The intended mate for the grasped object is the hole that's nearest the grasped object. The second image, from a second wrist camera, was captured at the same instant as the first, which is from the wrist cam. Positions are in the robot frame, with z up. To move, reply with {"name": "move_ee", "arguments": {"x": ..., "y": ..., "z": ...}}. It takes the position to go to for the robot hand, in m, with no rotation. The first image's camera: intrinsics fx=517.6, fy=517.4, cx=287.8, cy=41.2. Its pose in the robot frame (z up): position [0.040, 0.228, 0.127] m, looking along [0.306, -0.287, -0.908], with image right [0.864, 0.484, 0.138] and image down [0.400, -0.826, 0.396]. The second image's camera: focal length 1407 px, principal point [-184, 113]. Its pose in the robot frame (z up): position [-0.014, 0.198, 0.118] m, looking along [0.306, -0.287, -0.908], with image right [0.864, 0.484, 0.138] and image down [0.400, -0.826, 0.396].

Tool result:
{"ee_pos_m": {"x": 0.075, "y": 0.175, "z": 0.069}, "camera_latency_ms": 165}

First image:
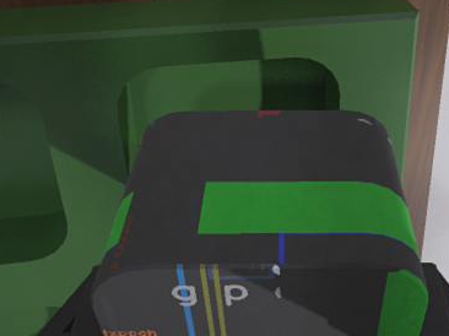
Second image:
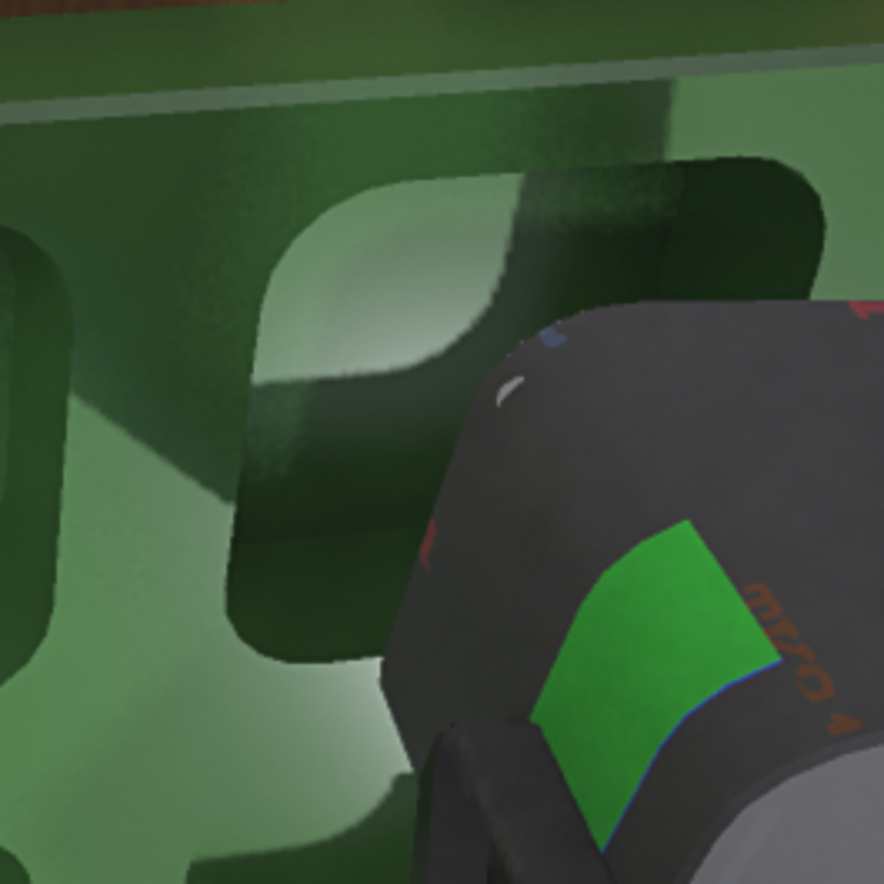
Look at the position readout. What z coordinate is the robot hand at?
0.069
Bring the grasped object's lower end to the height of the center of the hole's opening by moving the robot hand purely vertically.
{"name": "move_ee", "arguments": {"x": 0.075, "y": 0.175, "z": 0.054}}
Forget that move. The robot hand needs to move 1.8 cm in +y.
{"name": "move_ee", "arguments": {"x": 0.075, "y": 0.193, "z": 0.069}}
